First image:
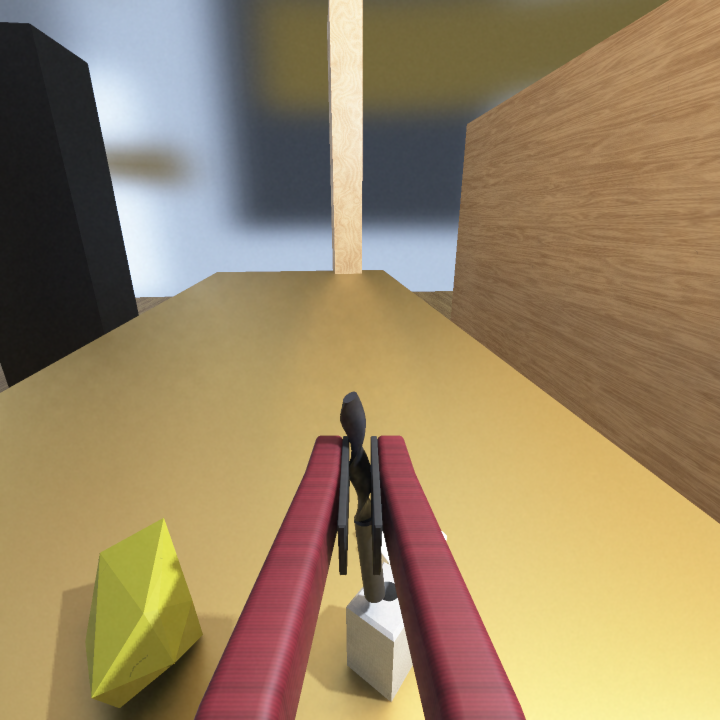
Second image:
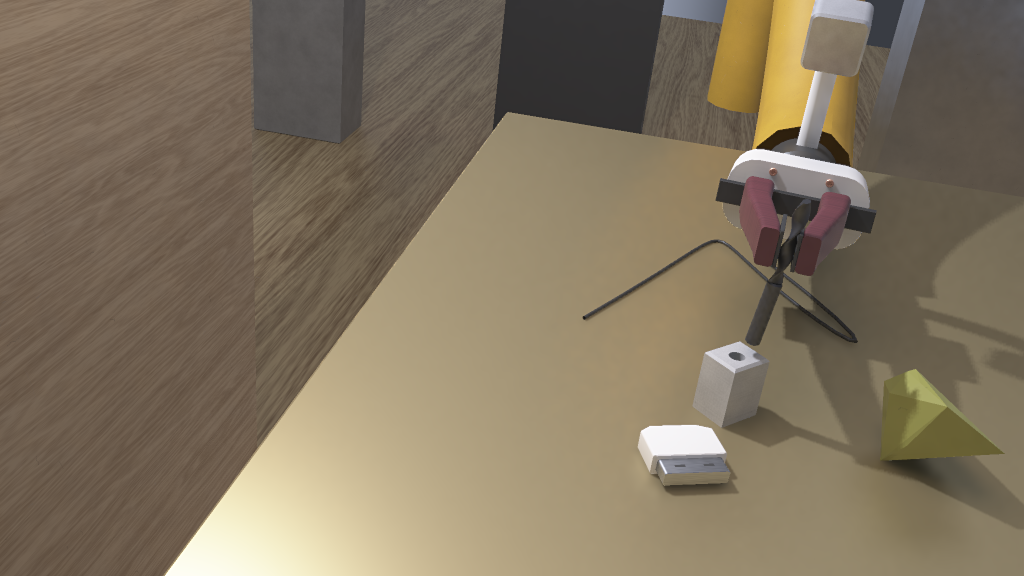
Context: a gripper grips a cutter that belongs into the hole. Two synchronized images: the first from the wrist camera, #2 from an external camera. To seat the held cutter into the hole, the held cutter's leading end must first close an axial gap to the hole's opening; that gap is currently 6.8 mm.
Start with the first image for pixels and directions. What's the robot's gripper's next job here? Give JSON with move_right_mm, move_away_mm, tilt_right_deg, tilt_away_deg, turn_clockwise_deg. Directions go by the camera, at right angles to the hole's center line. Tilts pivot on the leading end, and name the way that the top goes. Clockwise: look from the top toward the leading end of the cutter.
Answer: {"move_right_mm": 5.4, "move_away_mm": 7.5, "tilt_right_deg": 6, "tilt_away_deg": 0, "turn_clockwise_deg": 0}
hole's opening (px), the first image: (388, 591)
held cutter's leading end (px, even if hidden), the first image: (375, 594)
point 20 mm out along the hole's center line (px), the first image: (389, 554)
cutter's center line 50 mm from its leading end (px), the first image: (361, 490)
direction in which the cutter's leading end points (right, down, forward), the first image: [0.11, 0.94, 0.34]
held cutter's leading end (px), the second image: (751, 342)
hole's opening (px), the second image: (737, 356)
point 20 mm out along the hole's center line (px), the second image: (744, 324)
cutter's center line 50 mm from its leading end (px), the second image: (782, 263)
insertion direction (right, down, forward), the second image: [-0.10, 0.88, 0.46]
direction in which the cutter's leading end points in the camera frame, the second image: [-0.20, 0.85, 0.49]
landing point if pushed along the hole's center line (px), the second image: (749, 352)
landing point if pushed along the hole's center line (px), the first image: (374, 607)
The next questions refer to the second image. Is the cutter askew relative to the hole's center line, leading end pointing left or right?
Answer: left
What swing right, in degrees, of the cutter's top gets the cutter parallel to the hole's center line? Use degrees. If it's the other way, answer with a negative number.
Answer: -6.0
